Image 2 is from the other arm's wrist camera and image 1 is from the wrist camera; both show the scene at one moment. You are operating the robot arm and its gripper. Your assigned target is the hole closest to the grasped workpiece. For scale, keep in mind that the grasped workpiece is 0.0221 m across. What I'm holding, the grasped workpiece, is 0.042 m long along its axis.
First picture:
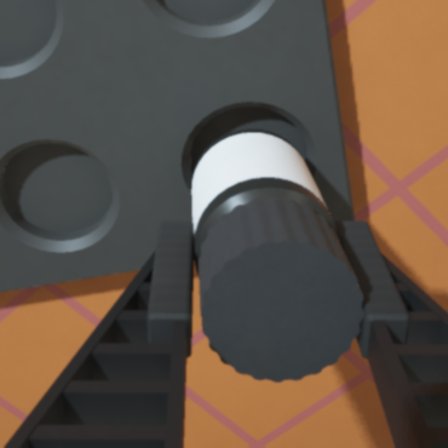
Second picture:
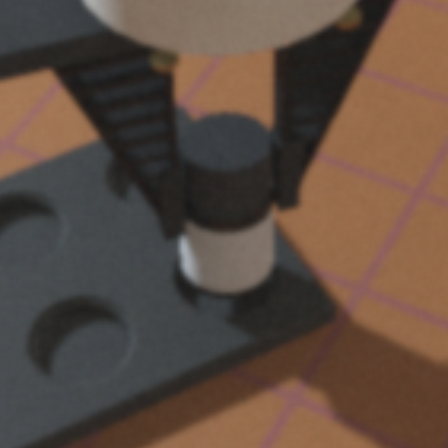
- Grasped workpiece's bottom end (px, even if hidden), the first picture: (249, 179)
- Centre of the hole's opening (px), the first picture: (248, 163)
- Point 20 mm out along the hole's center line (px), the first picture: (256, 222)
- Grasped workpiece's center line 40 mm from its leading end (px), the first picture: (280, 306)
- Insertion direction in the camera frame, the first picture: [0.02, -0.37, 0.93]
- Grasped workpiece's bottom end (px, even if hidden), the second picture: (227, 272)
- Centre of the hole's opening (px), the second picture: (226, 275)
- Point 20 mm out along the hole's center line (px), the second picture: (225, 223)
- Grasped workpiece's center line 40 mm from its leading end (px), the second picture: (225, 145)
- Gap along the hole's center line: 3.1 mm
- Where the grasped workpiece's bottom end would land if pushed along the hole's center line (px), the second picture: (227, 280)
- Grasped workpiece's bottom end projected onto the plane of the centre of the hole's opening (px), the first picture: (247, 171)
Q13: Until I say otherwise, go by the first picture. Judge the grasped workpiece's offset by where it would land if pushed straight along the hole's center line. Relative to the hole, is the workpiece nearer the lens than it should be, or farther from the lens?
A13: Farther
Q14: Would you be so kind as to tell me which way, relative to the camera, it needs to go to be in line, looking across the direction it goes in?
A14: Toward the camera
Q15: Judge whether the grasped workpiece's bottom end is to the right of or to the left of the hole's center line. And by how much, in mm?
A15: Left, 0.4 mm
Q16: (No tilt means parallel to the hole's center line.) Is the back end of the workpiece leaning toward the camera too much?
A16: Yes
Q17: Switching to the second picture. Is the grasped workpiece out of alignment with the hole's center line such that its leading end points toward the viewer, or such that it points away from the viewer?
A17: Toward
